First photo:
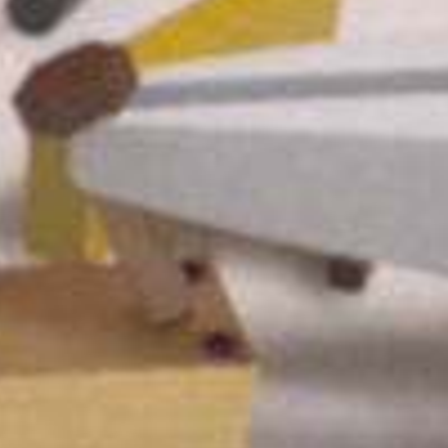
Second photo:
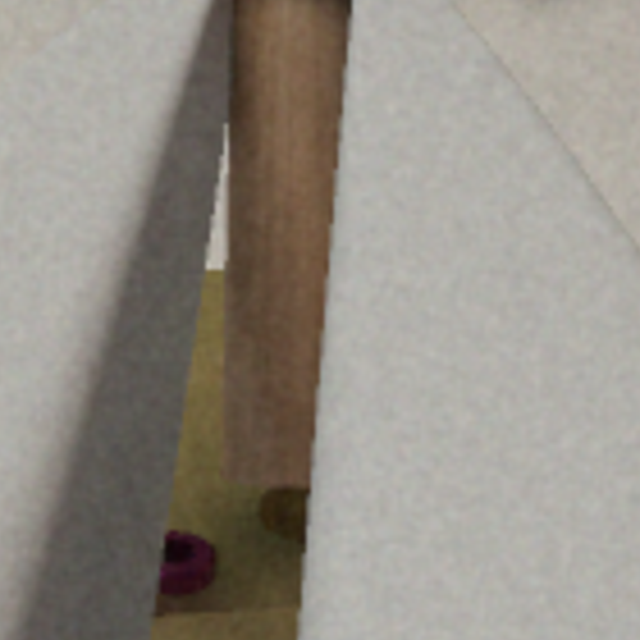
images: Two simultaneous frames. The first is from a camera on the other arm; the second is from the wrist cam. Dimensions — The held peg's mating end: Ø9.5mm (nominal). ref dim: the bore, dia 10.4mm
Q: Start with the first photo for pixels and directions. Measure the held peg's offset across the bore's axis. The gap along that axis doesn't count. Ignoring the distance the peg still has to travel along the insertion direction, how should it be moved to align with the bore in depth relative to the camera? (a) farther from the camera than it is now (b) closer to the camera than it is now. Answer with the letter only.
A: a

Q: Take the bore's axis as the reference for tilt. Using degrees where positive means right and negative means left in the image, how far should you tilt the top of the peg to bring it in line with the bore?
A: 25°

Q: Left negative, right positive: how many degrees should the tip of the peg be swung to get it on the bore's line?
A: -25°
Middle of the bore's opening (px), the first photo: (162, 310)
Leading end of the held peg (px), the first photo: (166, 306)
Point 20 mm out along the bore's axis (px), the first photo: (173, 210)
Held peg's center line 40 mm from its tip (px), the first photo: (83, 108)
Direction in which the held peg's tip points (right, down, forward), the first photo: [0.43, 0.76, 0.49]
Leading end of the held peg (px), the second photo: (282, 478)
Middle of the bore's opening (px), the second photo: (324, 508)
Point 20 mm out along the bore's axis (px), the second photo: (325, 283)
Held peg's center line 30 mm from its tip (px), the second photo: (291, 91)
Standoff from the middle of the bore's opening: 3.0 mm
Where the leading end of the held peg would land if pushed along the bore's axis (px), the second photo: (283, 510)
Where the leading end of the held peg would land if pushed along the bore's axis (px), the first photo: (165, 320)

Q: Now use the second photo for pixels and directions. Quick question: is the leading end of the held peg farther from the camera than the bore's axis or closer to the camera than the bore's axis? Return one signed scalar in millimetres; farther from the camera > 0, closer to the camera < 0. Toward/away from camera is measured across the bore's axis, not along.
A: -0.3
